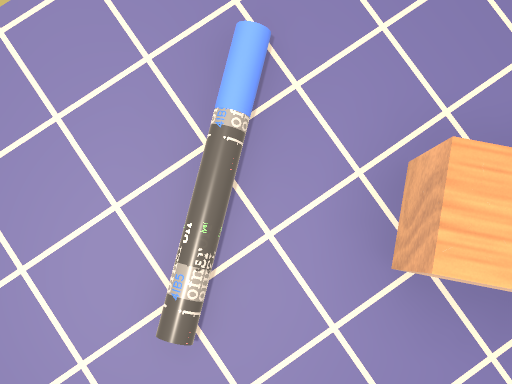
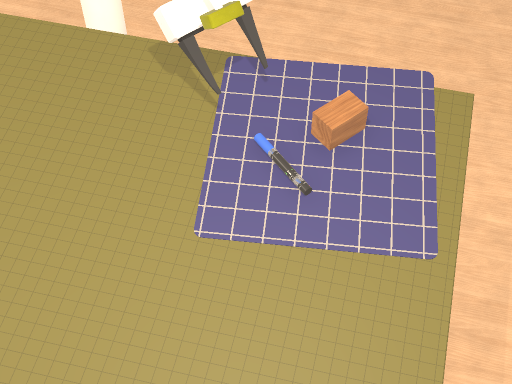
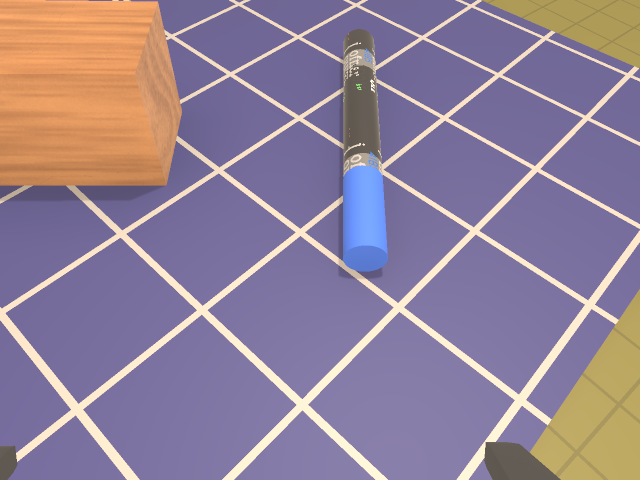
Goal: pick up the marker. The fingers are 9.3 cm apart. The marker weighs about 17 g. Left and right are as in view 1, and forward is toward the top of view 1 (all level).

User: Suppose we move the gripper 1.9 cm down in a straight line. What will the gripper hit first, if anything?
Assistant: Nothing
